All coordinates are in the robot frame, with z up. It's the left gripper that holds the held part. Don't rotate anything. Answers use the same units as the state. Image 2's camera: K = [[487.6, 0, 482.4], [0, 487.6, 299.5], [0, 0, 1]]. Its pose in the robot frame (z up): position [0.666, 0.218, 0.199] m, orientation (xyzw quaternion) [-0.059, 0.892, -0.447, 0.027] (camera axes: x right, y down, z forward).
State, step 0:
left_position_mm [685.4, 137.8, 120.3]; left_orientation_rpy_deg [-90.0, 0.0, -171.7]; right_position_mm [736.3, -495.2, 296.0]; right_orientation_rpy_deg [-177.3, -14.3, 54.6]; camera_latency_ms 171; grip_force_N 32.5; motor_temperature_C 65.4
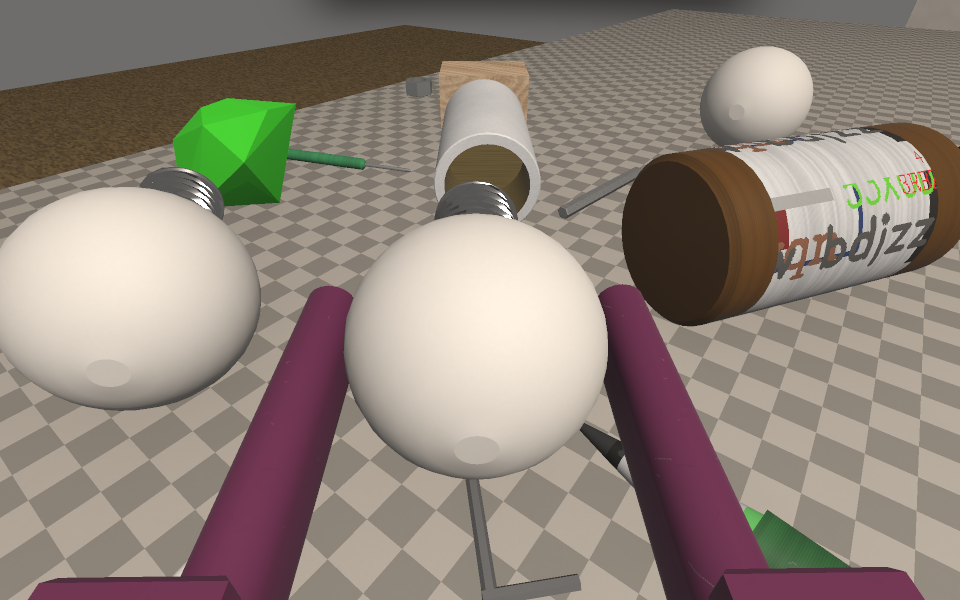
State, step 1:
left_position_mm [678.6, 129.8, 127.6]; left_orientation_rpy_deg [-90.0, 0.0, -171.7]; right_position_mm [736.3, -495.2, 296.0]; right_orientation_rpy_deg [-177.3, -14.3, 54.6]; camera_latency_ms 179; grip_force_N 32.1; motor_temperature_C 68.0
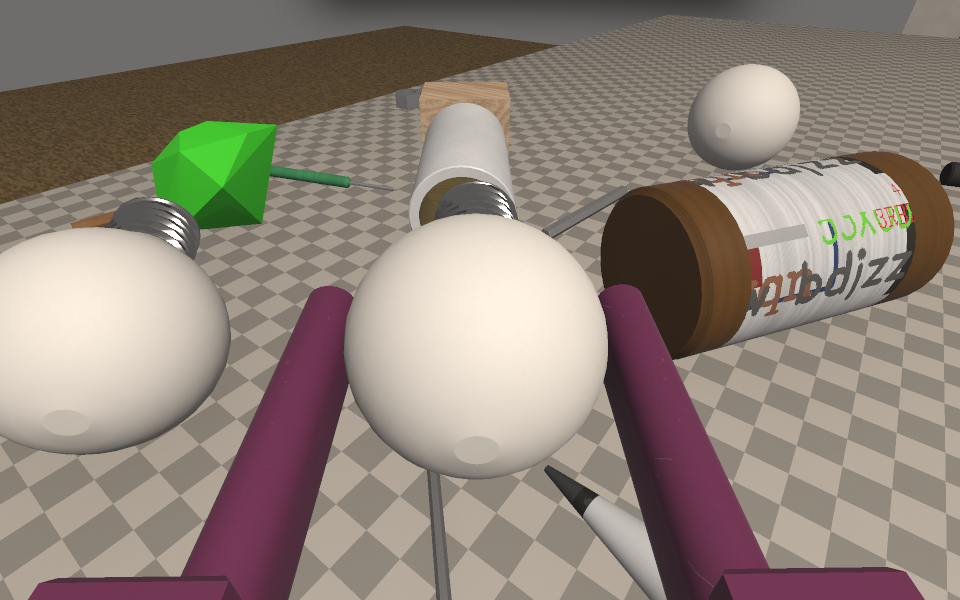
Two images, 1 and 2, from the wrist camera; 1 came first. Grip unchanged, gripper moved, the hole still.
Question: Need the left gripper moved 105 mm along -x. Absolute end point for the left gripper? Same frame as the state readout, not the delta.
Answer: [573.6, 129.8, 127.6]
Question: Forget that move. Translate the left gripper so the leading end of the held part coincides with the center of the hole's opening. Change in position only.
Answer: [4.1, 0.4, -0.2]
